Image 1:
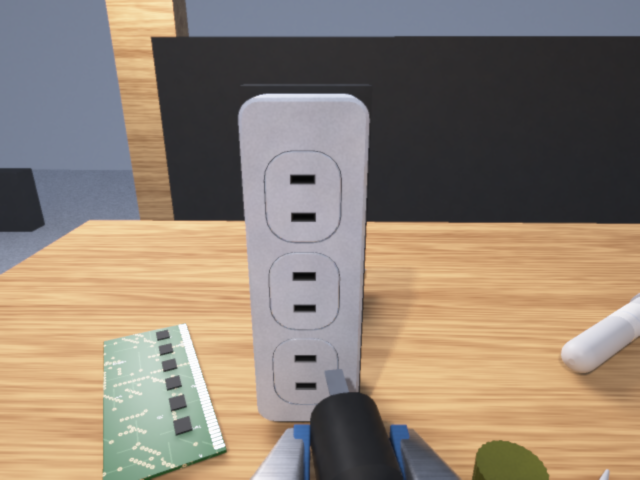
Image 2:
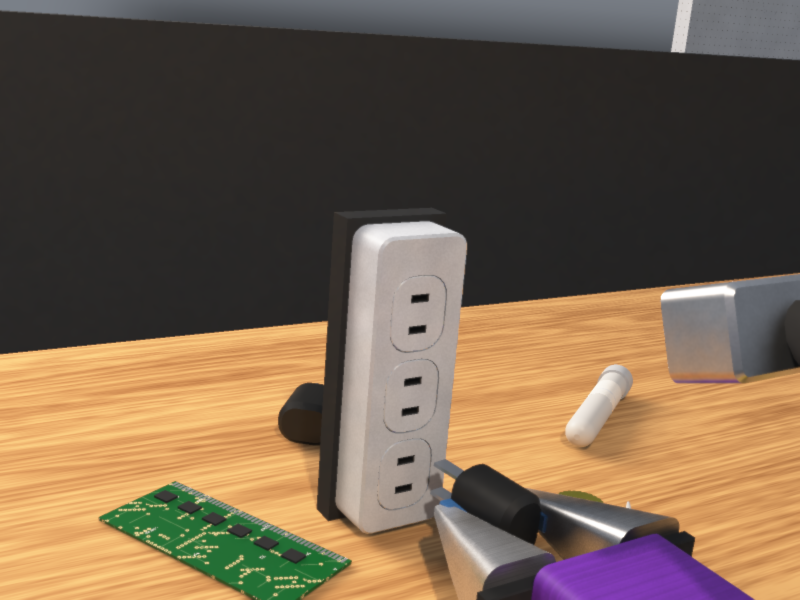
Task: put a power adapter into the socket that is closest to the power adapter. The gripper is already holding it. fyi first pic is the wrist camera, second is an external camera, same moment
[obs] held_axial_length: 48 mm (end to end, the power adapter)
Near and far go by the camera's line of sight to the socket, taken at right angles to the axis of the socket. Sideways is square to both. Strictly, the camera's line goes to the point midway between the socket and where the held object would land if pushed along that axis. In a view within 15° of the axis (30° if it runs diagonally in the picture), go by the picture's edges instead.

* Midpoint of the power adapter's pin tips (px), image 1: (332, 384)
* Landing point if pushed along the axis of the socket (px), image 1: (332, 369)

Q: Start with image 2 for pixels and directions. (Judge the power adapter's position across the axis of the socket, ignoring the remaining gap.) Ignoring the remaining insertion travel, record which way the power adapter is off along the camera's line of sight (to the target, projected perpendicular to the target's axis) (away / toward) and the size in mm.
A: Away, 7 mm

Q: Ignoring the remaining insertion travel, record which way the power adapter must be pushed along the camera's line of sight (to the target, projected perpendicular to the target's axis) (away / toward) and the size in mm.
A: Toward, 7 mm
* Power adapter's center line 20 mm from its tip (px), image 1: (344, 428)
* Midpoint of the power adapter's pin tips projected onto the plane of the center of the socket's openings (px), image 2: (425, 467)

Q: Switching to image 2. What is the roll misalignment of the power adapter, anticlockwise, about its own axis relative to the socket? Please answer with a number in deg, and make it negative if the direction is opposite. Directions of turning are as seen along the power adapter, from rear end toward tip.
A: 0.0

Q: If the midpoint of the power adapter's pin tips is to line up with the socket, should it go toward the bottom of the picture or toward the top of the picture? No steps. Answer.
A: Down
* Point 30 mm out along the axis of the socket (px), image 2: (445, 508)
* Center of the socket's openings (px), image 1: (305, 372)
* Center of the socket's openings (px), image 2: (404, 474)
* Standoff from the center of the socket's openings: 8 mm
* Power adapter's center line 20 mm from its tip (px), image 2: (471, 498)
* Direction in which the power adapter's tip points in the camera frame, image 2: [-0.64, -0.31, 0.71]
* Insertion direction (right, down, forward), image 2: [-0.52, -0.29, 0.81]

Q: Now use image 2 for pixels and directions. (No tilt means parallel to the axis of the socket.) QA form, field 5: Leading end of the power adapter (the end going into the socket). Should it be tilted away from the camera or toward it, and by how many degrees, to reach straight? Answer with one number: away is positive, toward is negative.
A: 7.9°

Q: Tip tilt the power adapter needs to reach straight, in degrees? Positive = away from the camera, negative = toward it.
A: +7.9°

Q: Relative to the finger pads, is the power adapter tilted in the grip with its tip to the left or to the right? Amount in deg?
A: Left, 8.7°
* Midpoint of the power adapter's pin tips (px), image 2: (437, 475)
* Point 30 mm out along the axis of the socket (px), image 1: (302, 434)
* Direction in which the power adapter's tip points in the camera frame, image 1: [-0.15, -0.39, 0.91]

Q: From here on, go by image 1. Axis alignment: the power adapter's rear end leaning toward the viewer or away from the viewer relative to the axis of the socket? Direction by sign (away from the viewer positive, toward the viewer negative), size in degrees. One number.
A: 2.1

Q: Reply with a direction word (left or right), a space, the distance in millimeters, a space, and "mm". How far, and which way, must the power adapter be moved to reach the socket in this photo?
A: left 10 mm
